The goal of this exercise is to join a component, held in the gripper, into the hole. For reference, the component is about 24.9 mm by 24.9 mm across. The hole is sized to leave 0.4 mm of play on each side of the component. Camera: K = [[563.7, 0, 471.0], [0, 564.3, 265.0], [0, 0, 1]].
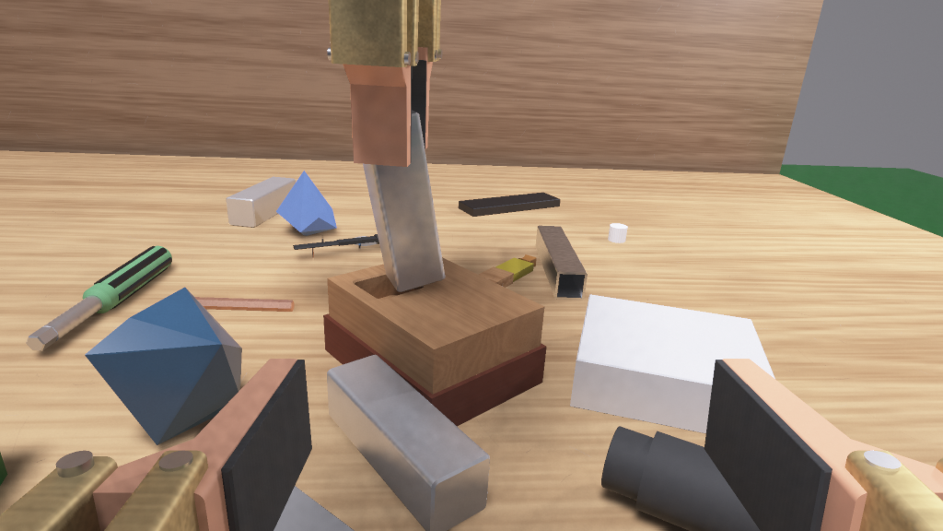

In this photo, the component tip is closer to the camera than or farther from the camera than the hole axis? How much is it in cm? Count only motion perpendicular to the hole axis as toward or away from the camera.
0.0 cm

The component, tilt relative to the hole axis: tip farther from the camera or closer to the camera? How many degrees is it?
farther, 3 deg

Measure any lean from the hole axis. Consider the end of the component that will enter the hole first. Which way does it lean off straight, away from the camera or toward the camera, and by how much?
Away from the camera, 3°

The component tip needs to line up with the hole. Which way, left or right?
left

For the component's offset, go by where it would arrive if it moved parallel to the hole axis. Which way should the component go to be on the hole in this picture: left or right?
left

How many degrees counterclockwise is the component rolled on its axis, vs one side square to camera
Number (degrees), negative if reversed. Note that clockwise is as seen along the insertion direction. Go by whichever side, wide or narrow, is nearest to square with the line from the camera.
13

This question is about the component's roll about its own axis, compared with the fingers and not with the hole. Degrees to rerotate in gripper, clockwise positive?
+28°

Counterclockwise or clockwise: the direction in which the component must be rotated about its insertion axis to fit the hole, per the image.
counterclockwise

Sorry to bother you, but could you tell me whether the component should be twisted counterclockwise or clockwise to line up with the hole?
Counterclockwise

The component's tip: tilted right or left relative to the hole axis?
right

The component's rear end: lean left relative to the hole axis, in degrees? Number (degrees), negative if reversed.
10
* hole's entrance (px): [388, 283]
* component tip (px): [415, 277]
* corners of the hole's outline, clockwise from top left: [352, 281], [394, 270], [424, 286], [380, 299]
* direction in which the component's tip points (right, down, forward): [0.12, 0.89, 0.44]
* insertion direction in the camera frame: [-0.05, 0.93, 0.37]
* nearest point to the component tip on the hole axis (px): [388, 277]
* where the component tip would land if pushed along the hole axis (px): [415, 283]
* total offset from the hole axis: 1.4 cm
